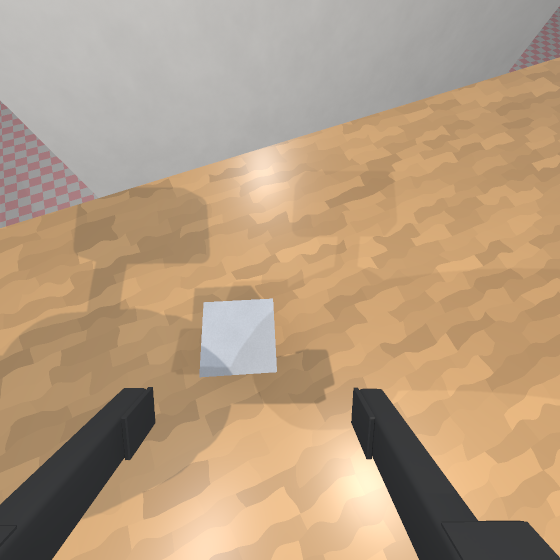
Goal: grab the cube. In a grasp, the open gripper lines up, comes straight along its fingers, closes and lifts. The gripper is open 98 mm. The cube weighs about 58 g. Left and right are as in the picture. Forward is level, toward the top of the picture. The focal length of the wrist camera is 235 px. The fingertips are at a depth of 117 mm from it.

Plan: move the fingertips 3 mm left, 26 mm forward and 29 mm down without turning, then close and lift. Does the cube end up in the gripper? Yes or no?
Yes

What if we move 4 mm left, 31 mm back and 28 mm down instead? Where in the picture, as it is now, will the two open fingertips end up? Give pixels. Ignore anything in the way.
(160, 460) and (335, 459)

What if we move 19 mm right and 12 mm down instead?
(200, 401) and (379, 402)

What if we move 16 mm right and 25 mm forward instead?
(194, 351) and (376, 352)
